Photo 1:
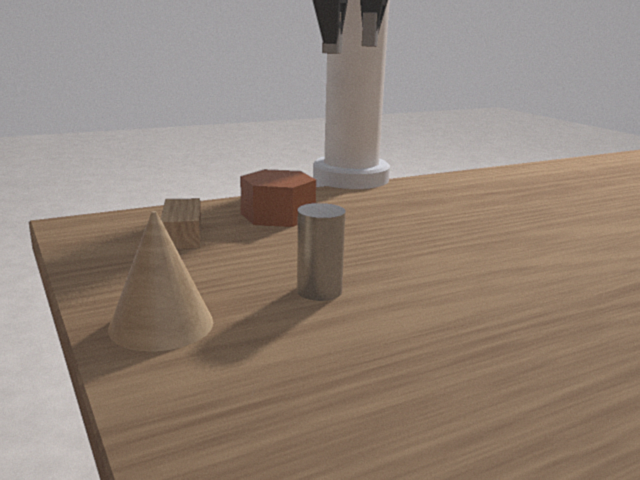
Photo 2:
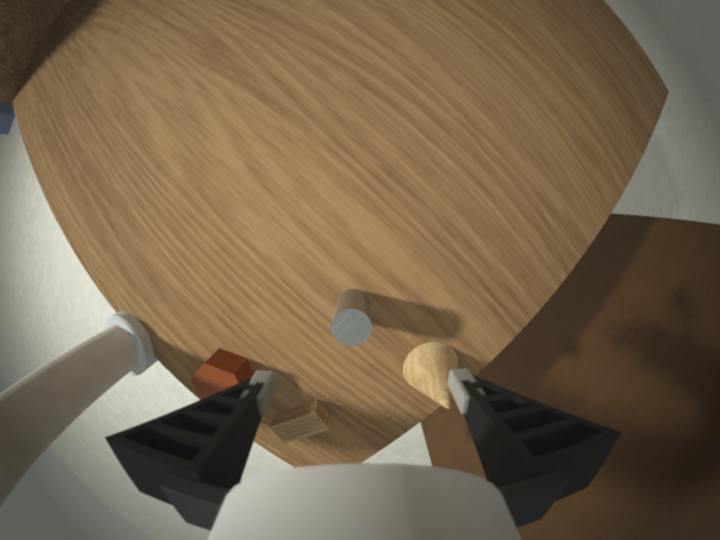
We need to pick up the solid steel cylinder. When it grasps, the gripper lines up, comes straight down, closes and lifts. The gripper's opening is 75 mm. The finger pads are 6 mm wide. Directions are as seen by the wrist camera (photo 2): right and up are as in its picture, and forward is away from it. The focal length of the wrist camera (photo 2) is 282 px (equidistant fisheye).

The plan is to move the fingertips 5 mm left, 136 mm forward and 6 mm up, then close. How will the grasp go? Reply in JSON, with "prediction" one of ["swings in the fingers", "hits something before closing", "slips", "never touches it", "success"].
{"prediction": "success"}
